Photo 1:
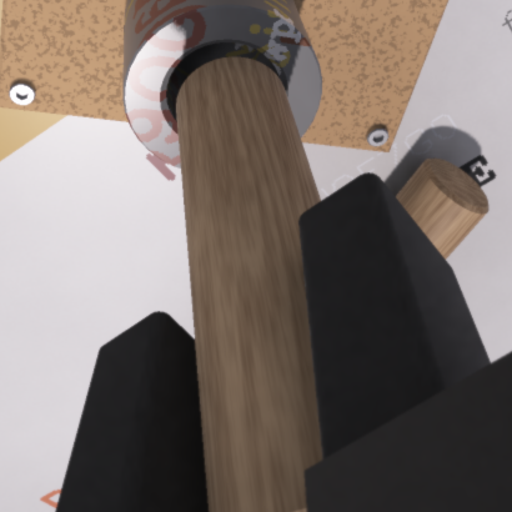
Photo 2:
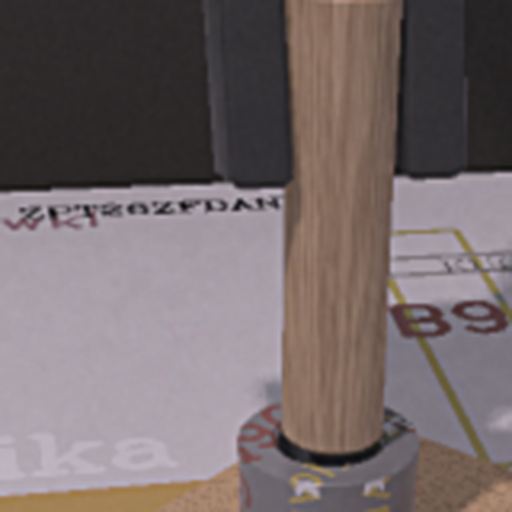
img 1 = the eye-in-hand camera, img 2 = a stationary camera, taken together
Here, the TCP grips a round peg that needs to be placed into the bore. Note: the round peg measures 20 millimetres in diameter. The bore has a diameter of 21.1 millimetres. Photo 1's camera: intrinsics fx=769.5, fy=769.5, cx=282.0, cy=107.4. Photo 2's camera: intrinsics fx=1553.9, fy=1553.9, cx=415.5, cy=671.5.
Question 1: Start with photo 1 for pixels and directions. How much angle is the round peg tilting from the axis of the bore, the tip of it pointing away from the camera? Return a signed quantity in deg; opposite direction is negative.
2

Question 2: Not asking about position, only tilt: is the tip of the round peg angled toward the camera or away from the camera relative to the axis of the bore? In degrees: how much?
away, 2°

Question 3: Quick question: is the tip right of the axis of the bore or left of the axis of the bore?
right

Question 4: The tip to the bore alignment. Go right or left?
left

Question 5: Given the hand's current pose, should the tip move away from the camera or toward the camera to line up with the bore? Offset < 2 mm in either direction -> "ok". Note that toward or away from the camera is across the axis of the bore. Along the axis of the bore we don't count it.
ok

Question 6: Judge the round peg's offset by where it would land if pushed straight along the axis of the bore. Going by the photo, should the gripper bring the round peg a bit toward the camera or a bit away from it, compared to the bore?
A bit toward the camera, 1 mm.
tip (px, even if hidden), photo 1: (231, 103)
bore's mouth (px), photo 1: (224, 96)
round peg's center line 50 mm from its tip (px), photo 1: (271, 303)
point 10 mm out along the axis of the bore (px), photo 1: (230, 127)
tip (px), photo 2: (332, 433)
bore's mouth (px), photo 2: (328, 437)
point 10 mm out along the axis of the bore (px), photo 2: (329, 392)
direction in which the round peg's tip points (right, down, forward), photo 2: [-0.05, 0.81, 0.58]
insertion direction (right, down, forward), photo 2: [-0.04, 0.79, 0.61]
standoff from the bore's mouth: 2 mm
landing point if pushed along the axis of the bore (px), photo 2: (332, 439)
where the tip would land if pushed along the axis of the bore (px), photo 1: (230, 98)
